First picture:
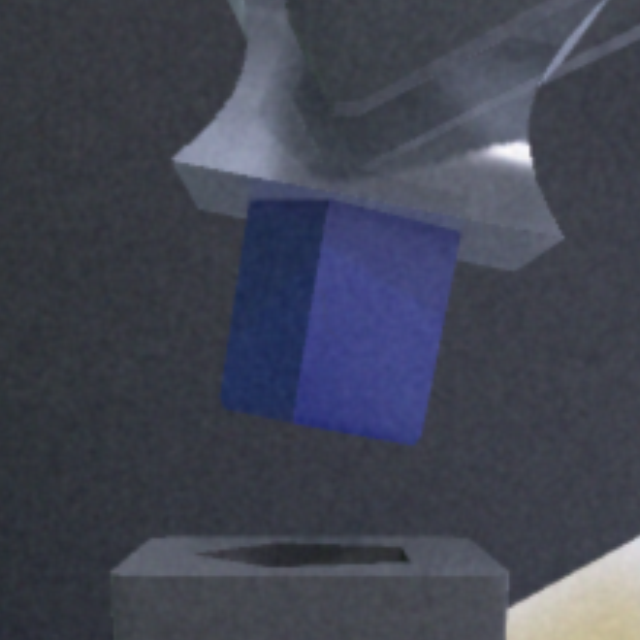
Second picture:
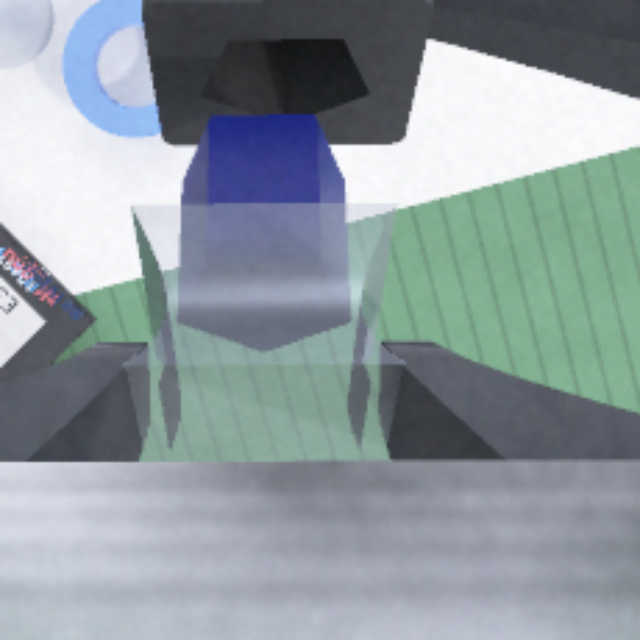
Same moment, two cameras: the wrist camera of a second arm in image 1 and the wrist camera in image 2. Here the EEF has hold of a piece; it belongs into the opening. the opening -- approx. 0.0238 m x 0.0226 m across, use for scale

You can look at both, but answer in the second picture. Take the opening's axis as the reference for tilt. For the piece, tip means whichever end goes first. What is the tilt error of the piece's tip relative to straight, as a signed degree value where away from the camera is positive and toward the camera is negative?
+10°

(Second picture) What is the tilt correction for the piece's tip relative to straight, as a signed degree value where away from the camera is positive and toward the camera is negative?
-10°

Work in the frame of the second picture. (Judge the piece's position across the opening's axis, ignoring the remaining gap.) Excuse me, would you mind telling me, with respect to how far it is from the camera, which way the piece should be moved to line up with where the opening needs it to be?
Farther from the camera

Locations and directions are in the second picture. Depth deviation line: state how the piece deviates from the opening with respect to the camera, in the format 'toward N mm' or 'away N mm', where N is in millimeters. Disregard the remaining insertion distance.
toward 1.8 mm

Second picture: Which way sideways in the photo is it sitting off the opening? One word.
left

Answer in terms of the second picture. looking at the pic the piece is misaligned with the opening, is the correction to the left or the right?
to the right

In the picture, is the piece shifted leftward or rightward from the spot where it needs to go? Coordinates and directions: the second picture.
It's shifted leftward.
